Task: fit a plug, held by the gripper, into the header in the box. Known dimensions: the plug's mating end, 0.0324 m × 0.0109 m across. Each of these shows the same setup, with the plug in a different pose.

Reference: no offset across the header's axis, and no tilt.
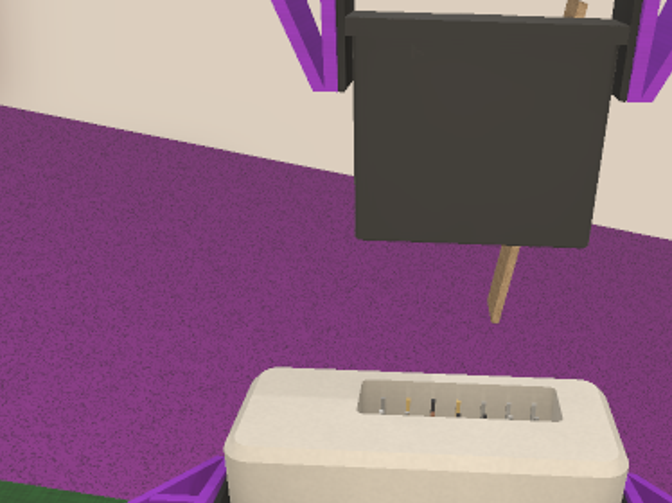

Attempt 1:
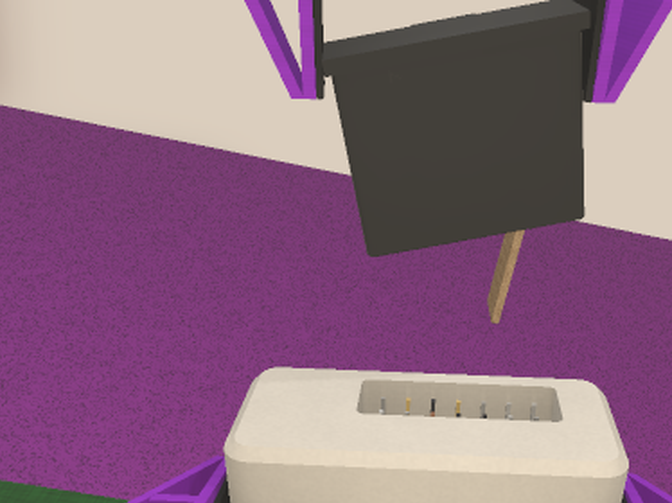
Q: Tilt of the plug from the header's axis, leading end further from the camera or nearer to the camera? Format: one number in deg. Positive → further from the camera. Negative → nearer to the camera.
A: 6.3
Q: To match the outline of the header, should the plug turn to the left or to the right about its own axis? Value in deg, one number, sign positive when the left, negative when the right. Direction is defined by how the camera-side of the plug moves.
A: 7.3
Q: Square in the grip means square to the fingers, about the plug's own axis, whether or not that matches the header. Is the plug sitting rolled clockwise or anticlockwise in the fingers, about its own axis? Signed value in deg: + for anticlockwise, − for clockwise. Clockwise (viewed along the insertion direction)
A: 0.4
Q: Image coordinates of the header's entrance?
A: (459, 399)
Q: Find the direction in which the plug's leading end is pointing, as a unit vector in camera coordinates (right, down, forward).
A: [0.15, 0.79, 0.60]

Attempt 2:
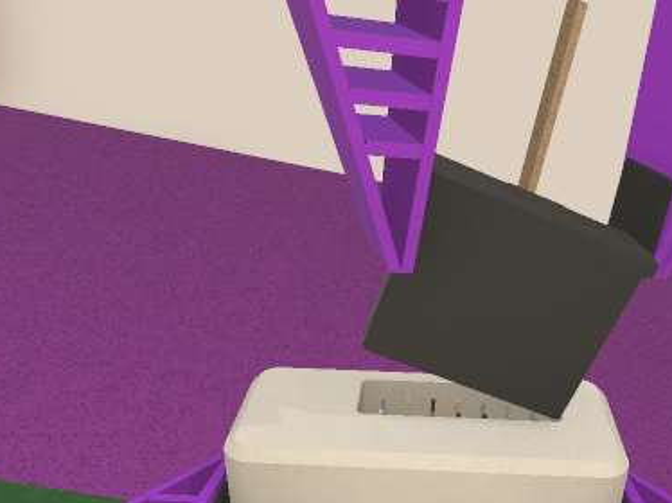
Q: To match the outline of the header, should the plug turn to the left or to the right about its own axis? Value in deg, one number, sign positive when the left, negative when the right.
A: 0.2
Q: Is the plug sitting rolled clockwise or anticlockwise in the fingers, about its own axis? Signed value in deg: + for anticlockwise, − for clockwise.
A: -18.8
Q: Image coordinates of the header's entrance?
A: (459, 399)
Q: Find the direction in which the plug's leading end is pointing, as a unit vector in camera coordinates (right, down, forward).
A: [-0.37, 0.79, 0.49]

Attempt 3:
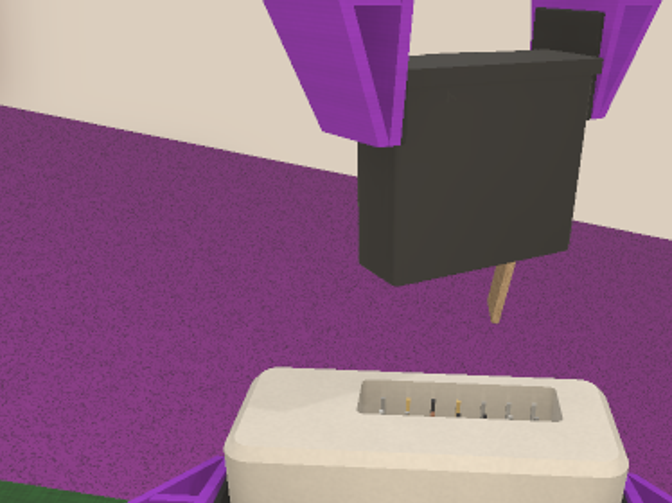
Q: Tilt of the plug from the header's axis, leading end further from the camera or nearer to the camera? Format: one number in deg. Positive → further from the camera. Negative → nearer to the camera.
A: 0.0
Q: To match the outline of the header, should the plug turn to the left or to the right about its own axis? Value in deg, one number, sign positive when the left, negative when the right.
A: 34.5
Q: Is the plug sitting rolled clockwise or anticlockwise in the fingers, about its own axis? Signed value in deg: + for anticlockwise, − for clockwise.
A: -7.1
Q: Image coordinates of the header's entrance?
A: (459, 399)
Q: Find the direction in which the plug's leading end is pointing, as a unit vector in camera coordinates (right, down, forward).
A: [-0.03, 0.85, 0.53]

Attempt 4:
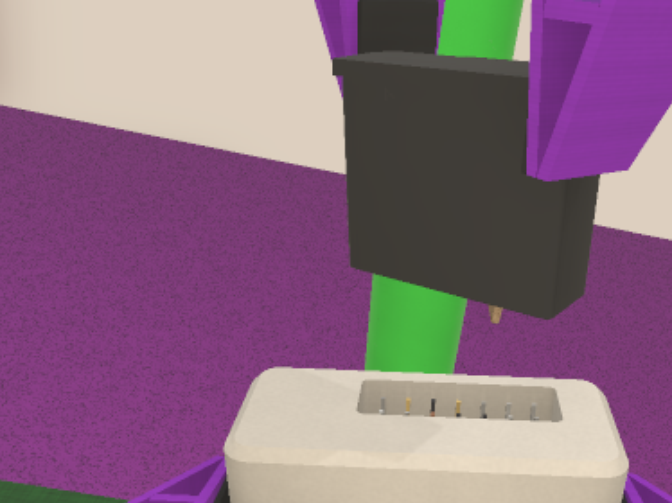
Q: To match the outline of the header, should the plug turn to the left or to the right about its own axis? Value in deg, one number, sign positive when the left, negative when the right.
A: -32.9
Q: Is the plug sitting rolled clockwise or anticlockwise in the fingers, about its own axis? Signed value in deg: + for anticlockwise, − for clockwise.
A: 21.1
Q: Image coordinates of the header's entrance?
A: (459, 399)
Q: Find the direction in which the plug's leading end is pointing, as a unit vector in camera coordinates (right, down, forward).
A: [0.00, 0.85, 0.52]

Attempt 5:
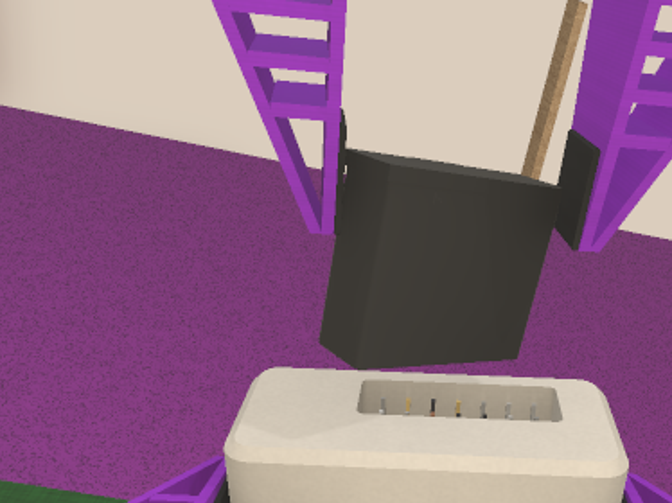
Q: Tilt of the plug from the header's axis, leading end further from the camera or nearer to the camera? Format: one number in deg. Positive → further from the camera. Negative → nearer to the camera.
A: -8.9
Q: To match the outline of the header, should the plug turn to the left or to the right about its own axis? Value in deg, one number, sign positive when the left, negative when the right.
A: 38.5
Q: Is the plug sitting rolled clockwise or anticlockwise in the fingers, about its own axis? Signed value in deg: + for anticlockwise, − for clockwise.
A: 30.0
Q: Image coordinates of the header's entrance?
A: (459, 399)
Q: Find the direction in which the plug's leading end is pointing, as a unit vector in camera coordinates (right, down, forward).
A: [-0.20, 0.90, 0.39]

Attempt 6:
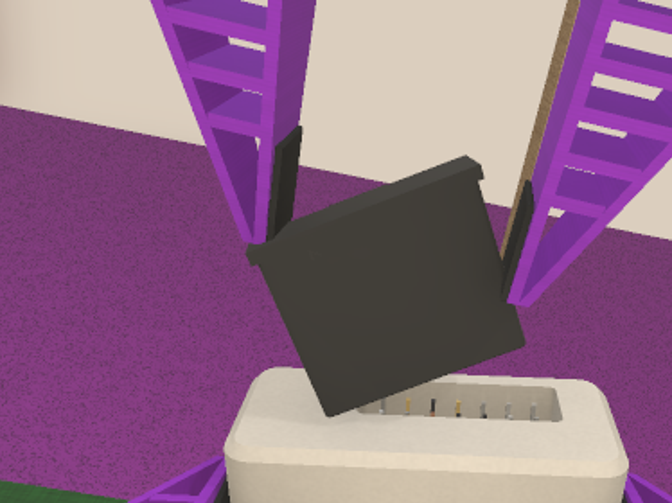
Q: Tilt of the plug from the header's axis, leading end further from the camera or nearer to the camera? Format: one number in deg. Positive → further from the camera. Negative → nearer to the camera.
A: -3.2
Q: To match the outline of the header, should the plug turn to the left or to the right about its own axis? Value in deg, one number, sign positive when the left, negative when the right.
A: 9.7
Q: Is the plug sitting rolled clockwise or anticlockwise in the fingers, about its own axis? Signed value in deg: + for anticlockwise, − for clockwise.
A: 11.9
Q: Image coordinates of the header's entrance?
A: (459, 399)
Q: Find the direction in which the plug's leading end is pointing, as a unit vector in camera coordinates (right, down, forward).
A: [0.33, 0.84, 0.43]

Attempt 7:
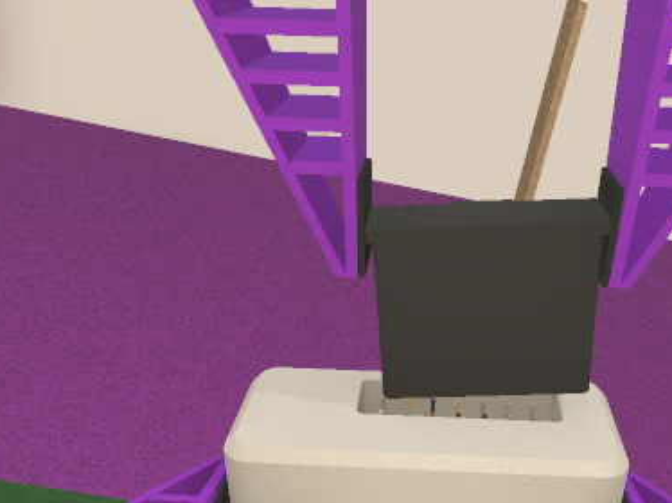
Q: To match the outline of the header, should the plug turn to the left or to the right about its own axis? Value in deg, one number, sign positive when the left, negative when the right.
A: 1.1
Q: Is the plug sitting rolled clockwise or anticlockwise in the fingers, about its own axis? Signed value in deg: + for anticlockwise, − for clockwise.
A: 1.1
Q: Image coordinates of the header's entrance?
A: (459, 399)
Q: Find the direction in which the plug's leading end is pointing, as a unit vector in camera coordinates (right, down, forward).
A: [0.04, 0.85, 0.52]
